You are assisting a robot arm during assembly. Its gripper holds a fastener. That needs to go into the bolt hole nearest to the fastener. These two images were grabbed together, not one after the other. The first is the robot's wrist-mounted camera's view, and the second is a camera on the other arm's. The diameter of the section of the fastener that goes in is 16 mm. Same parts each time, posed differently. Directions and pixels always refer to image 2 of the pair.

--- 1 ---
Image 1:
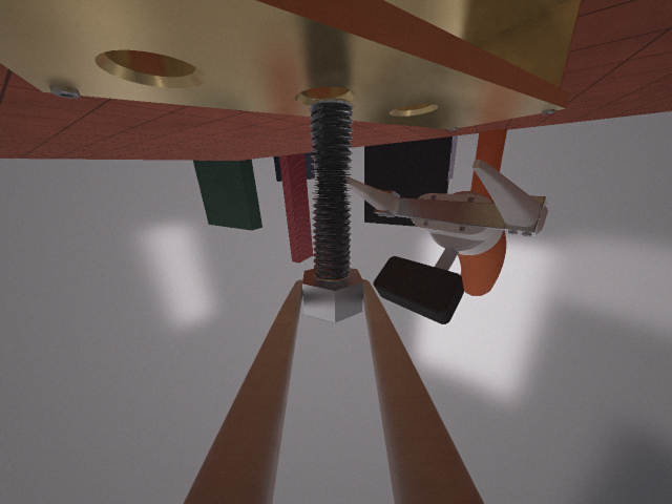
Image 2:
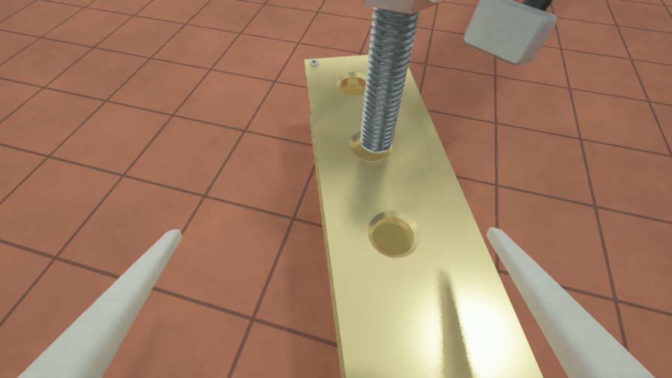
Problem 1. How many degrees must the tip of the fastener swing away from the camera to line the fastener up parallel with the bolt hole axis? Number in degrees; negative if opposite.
+4

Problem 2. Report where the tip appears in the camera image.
[375, 142]

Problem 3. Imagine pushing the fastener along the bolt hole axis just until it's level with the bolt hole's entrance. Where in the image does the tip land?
[375, 146]

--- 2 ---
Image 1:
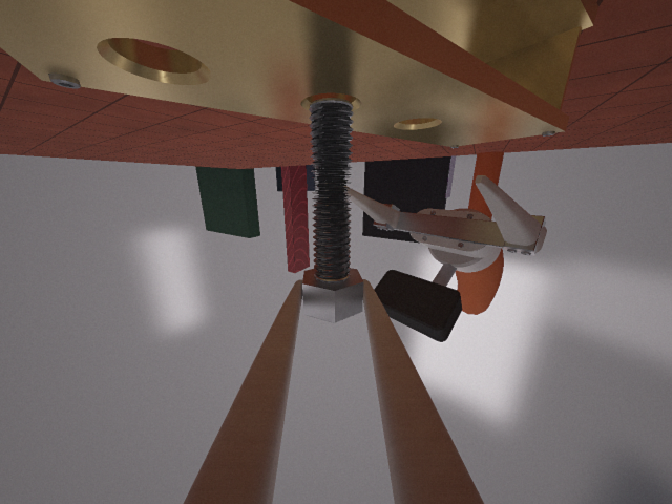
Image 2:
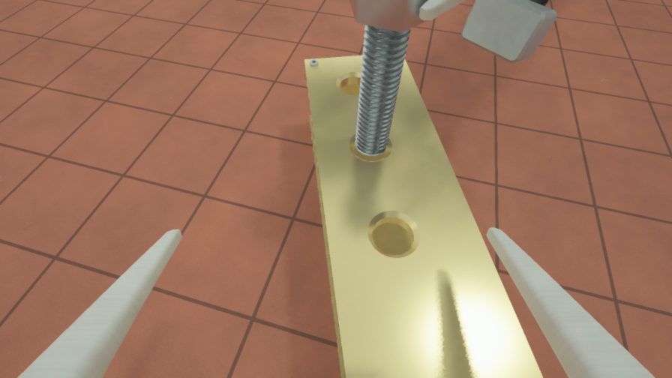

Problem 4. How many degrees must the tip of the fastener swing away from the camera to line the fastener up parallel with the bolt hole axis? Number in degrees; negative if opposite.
0

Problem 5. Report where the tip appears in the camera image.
[370, 145]

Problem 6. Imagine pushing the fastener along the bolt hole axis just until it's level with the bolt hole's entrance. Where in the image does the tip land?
[370, 145]

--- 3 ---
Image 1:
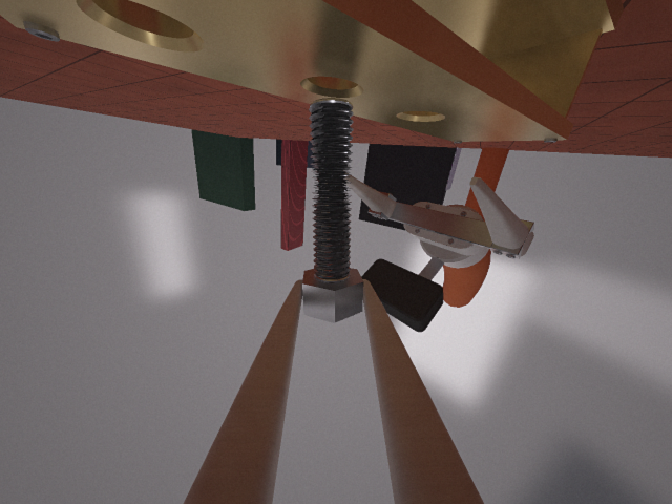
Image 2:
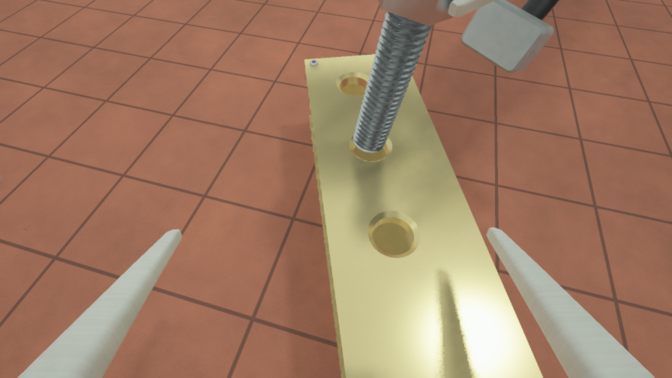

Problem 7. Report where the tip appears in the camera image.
[368, 141]

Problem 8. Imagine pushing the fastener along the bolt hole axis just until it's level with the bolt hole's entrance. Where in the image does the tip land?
[367, 147]

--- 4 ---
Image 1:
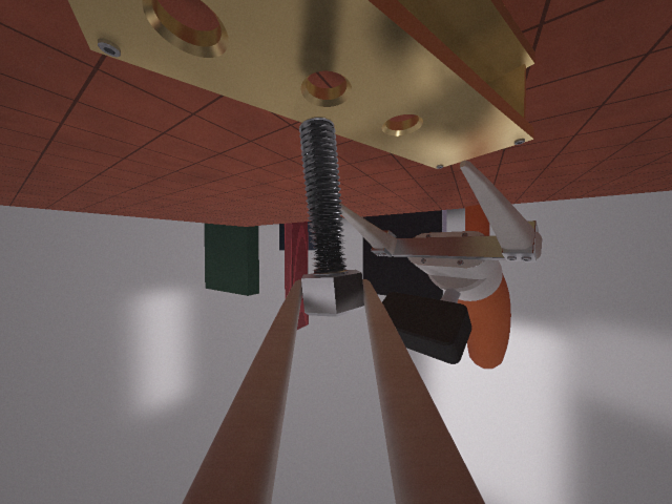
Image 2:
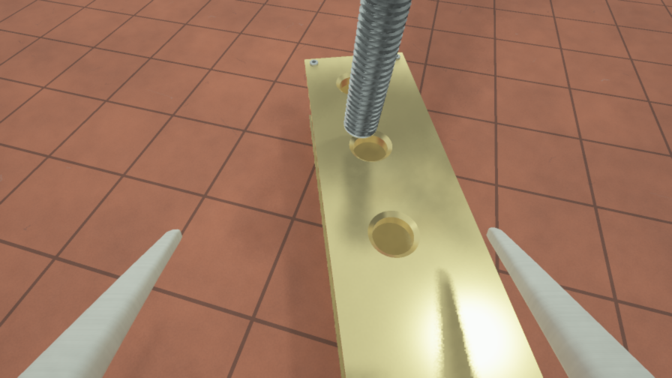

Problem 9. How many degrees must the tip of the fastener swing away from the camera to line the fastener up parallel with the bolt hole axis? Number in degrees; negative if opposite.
-3

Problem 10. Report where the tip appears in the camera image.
[360, 126]

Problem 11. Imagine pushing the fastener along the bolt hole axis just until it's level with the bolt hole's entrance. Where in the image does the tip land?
[358, 144]
